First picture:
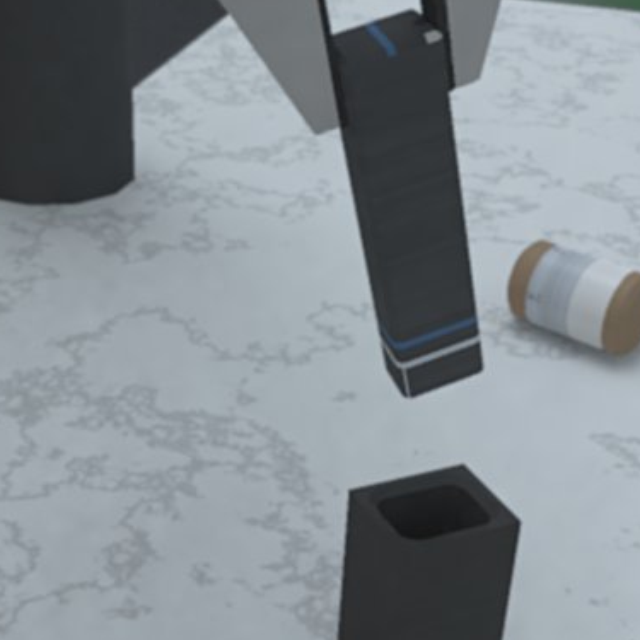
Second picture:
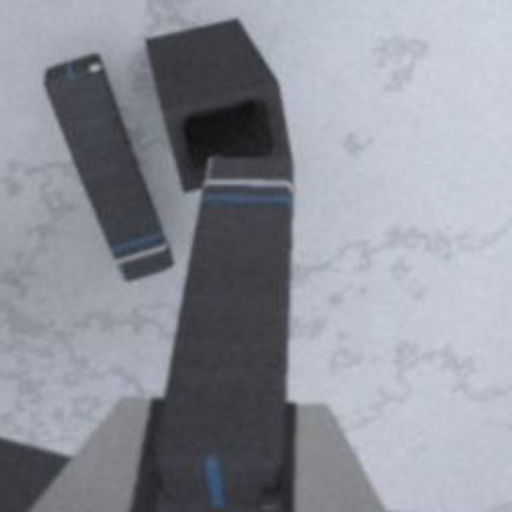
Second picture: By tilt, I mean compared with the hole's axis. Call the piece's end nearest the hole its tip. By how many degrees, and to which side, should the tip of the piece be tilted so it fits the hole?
17° to the left

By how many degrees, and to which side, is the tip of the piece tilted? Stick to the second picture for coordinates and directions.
17° to the right

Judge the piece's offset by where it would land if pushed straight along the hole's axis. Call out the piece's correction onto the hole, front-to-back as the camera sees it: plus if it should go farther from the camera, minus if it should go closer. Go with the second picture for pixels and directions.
+4 mm

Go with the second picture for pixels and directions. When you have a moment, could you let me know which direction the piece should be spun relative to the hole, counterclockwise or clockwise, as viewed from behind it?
Counterclockwise

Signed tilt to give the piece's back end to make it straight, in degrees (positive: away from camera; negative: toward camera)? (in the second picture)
-2°

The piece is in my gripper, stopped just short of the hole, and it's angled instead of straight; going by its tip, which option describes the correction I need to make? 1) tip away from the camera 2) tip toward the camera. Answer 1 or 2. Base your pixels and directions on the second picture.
1

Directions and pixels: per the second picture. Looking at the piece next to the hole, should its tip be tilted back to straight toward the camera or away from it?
Its tip should be tilted back away from the camera.
